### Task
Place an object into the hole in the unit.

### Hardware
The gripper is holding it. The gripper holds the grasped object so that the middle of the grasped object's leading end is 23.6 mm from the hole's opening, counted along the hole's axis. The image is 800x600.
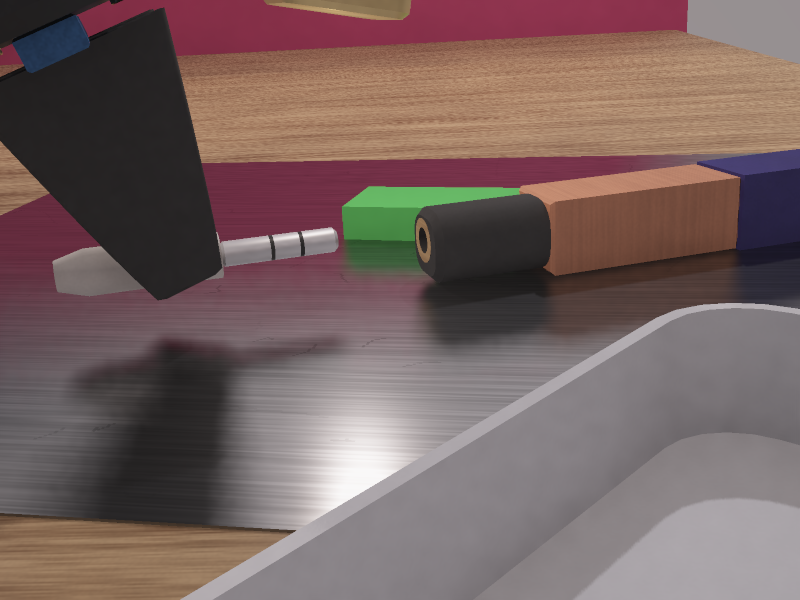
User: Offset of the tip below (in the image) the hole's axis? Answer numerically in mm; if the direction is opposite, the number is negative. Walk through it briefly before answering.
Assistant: Tip at (336, 239), hole at (423, 240)
Gap along the axis ≈ 23.6 mm
Pushed straight in, it lands at (423, 227)
Its miss has a component of 12.6 px up in the image
Scale that way ≈ 3.79 px/mm
Offset = 12.6 / 3.79 = 3.3 mm
Answer: -3.3

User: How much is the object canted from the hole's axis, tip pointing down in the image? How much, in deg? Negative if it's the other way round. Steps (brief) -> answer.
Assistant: Tip at (336, 239)
50 mm back along its center line: (137, 265)
If it were straight, that would be at (137, 265)
The difference has a component of 0.0 px up in the image
At about 4.11 px/mm, that's 0.0 / 4.11 = 0.0 mm
Its tail end leans asin(0.0 / 50) = 0° that way
Answer: 0

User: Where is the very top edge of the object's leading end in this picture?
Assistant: (335, 230)

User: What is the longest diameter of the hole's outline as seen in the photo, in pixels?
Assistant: 26 px

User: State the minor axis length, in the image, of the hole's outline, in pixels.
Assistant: 8 px

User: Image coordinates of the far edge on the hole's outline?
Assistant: (419, 240)

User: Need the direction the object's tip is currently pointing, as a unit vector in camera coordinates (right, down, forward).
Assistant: [0.95, -0.14, 0.26]
